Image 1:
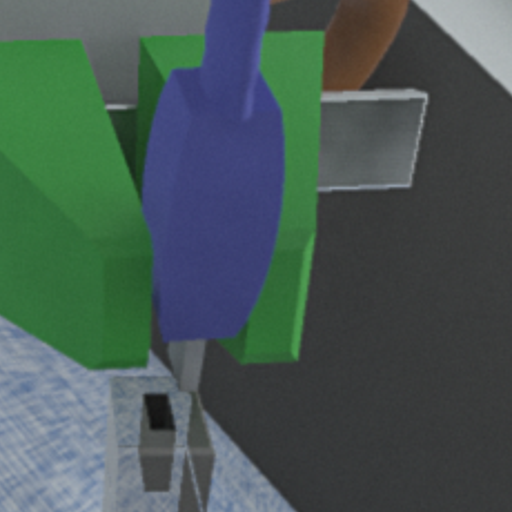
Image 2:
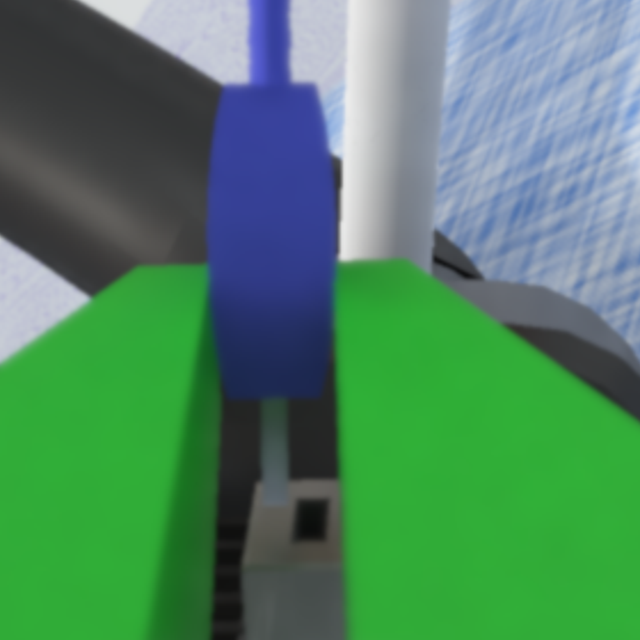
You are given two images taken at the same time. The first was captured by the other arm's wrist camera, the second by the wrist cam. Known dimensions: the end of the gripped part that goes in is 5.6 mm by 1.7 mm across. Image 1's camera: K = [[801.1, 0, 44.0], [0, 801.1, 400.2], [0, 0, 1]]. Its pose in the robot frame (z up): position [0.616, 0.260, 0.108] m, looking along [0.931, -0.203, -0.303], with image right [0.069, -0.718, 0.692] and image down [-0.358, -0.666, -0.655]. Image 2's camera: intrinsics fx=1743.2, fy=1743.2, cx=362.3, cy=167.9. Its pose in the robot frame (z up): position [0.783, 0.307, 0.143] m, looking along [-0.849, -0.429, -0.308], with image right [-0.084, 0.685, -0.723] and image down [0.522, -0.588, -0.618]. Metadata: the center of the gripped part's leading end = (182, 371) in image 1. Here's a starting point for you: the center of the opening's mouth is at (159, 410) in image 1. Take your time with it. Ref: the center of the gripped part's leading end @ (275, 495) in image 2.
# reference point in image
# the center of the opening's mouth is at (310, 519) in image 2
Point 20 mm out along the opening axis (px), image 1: (178, 216)
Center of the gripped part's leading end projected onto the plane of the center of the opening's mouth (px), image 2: (277, 535)
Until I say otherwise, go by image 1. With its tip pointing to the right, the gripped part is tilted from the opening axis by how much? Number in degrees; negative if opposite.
-1.2
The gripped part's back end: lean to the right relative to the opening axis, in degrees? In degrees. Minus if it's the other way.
+1.2
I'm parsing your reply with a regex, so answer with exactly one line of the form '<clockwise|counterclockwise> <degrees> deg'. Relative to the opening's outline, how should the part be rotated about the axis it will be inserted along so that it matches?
clockwise 4.7 deg
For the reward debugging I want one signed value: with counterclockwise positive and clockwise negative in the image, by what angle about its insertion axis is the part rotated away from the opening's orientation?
4.7°
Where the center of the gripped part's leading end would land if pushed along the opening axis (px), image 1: (179, 398)
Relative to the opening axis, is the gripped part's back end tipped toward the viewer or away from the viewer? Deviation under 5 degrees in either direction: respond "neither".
Toward
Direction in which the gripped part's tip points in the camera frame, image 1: [0.02, 0.66, 0.75]
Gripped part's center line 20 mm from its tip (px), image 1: (208, 197)
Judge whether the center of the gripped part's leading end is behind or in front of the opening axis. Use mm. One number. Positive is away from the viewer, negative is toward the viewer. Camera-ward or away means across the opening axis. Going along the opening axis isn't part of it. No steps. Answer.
+2.6
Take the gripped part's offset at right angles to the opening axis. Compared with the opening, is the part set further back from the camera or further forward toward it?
Further back
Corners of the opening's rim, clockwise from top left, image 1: (143, 392), (168, 392), (176, 430), (150, 430)
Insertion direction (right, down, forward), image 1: [0.00, 0.82, 0.57]
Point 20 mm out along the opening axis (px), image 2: (296, 260)
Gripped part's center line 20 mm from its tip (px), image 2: (271, 213)
